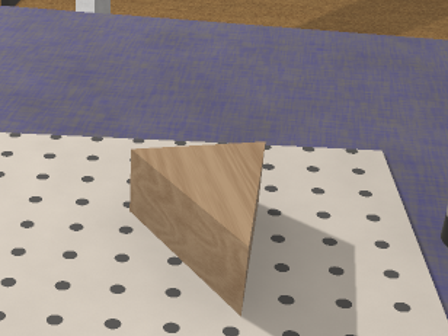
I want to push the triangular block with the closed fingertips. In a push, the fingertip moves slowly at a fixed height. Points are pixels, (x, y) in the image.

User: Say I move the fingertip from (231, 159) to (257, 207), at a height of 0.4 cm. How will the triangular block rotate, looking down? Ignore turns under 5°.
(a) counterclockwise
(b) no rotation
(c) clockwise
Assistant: c

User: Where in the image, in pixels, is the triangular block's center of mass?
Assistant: (210, 207)
